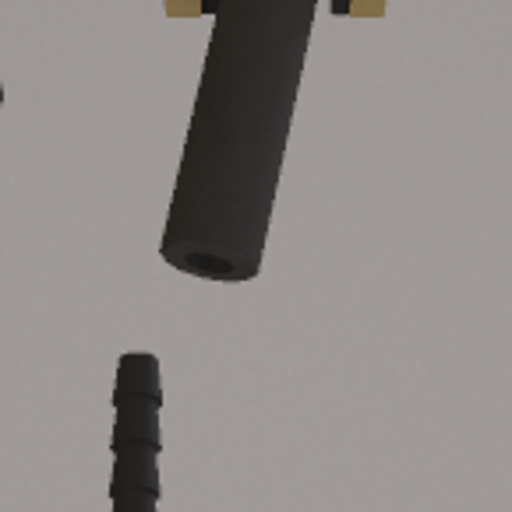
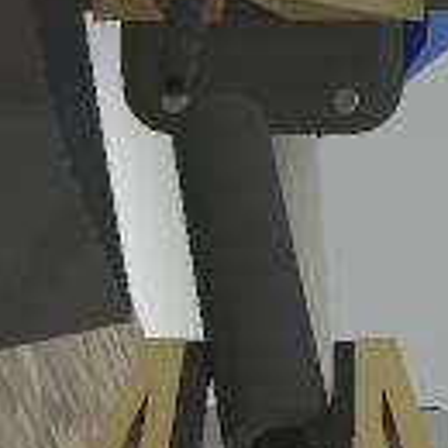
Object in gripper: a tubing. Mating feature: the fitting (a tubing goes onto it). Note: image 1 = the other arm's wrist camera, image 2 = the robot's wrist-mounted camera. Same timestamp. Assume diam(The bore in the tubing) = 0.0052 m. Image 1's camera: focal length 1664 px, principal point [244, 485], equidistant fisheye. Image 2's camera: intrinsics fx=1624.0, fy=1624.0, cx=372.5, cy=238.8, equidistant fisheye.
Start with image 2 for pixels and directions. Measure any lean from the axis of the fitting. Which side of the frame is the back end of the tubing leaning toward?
Right
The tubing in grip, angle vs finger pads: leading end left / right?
left
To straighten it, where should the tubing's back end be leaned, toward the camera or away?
It should be leaned toward the camera.
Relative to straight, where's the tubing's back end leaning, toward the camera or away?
It's leaning away from the camera.
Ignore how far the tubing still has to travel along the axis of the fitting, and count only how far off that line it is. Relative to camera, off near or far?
Near
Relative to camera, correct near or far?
Far
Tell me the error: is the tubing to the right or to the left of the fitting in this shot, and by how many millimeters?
To the right, 5.7 millimeters
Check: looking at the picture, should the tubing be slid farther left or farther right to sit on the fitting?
Farther left
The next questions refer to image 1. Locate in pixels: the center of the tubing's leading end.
[208, 263]
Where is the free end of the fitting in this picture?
[138, 360]
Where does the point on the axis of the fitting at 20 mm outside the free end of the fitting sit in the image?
[144, 181]
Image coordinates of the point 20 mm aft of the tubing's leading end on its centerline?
[248, 86]
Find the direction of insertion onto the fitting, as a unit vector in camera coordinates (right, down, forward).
[0.00, 0.93, -0.38]
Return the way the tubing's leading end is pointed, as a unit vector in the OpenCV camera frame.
[-0.20, 0.96, -0.22]
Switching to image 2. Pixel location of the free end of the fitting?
[171, 84]
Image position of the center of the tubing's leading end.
[218, 125]
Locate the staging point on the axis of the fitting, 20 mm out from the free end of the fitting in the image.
[152, 195]
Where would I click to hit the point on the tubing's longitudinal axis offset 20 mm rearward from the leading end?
[246, 271]
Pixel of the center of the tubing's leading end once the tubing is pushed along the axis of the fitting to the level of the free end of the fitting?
[227, 60]
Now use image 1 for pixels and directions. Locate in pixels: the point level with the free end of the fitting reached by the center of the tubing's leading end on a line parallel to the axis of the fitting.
[207, 374]
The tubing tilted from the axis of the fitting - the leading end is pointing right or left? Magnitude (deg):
left, 11°
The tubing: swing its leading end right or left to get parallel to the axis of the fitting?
right
